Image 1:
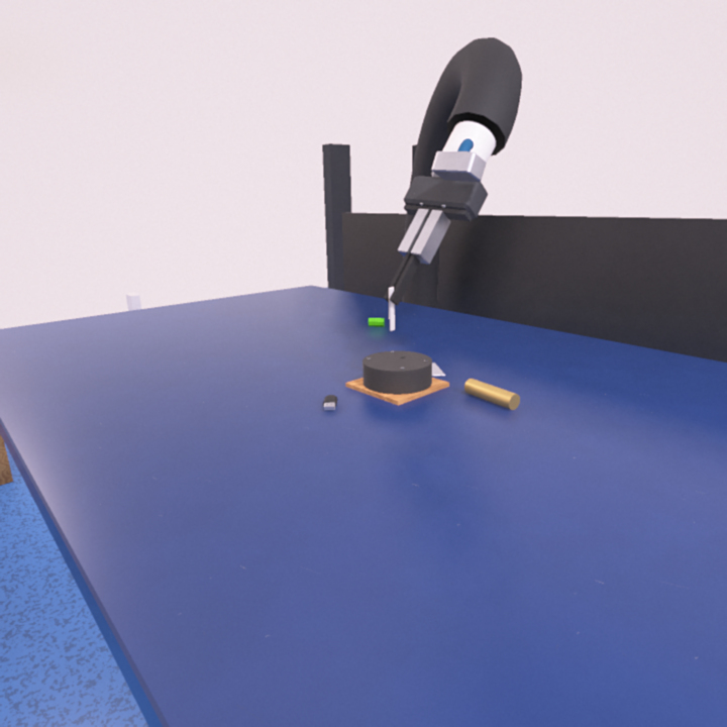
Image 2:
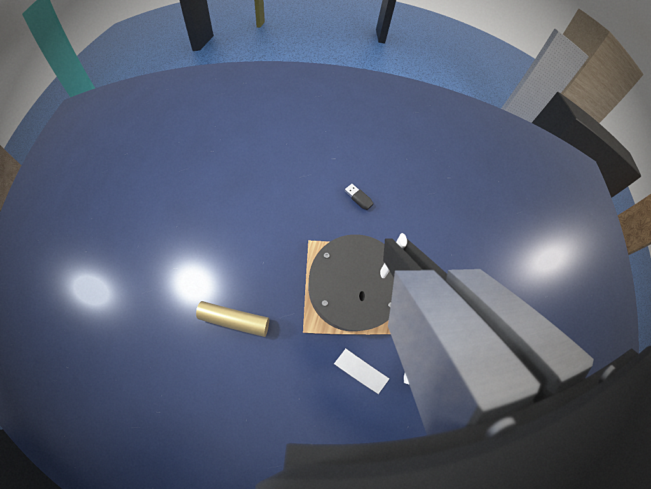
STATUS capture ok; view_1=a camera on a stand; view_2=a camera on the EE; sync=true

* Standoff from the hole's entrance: 37.1 mm
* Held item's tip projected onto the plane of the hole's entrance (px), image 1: (392, 358)

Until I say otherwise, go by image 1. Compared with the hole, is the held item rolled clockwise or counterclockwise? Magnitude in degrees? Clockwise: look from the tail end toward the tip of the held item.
1 degree counterclockwise
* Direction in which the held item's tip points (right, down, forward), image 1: [0.04, 0.91, 0.41]

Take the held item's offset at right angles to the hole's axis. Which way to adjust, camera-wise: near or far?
Far.
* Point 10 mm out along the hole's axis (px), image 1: (403, 350)
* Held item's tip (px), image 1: (392, 329)
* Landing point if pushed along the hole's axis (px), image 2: (370, 283)
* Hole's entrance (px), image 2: (362, 296)
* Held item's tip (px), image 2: (383, 273)
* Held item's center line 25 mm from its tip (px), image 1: (391, 310)

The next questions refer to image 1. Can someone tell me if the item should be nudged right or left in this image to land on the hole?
It should be nudged right.

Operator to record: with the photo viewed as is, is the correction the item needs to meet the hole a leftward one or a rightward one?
Rightward
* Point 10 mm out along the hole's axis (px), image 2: (364, 294)
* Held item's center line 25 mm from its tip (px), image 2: (391, 260)
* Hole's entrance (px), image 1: (403, 357)

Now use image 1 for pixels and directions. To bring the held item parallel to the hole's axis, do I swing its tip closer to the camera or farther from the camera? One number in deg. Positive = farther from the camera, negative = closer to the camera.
-7

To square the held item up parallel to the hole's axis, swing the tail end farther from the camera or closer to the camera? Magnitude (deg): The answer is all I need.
7 degrees farther

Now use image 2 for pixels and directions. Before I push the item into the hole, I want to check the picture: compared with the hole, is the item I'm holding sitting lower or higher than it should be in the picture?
higher

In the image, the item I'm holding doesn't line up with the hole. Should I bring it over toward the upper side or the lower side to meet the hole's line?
lower

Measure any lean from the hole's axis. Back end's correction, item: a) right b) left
a

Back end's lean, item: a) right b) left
b
